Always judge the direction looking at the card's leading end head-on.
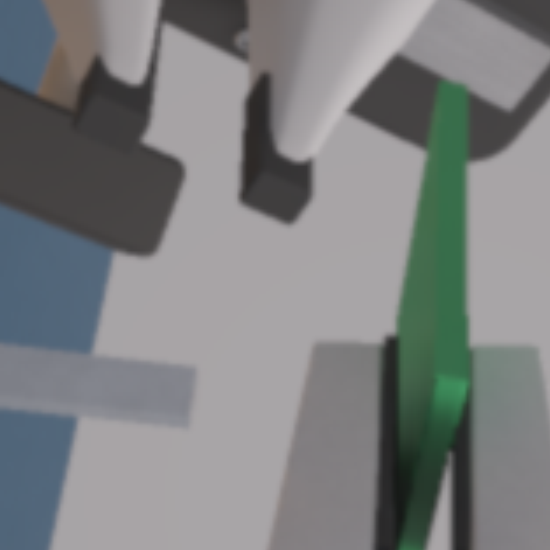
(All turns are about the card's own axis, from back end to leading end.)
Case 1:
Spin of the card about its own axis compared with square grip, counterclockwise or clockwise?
Counterclockwise
